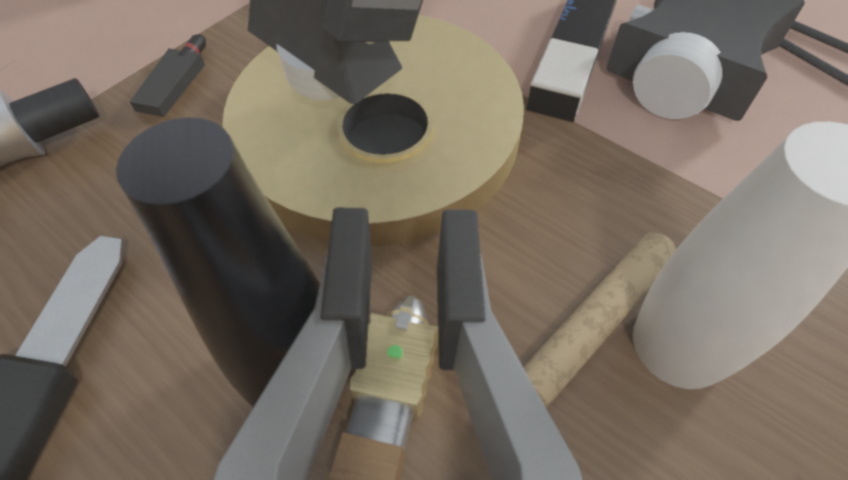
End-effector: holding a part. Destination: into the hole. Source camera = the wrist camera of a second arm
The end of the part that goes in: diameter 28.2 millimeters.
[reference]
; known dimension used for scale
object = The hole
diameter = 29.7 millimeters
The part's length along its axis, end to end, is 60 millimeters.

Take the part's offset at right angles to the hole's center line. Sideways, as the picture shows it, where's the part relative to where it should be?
Too far left

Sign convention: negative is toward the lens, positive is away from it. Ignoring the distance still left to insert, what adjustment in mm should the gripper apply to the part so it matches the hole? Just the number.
-16

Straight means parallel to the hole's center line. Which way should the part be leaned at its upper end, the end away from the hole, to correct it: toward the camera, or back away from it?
Back away from it
